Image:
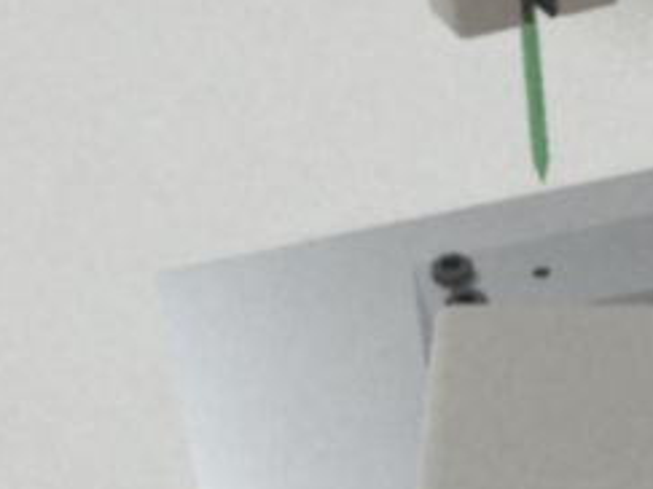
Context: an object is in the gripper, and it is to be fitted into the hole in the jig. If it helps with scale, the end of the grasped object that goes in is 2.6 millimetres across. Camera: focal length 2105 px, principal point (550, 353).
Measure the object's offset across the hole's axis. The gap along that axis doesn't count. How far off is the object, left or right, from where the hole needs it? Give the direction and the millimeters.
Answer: 1.3 mm right
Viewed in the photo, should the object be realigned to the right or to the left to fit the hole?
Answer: Left
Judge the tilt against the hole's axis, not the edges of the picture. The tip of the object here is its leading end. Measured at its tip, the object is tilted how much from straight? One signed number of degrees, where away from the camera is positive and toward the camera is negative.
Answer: -8°
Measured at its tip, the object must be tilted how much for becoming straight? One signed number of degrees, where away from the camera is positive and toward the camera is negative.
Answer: +8°
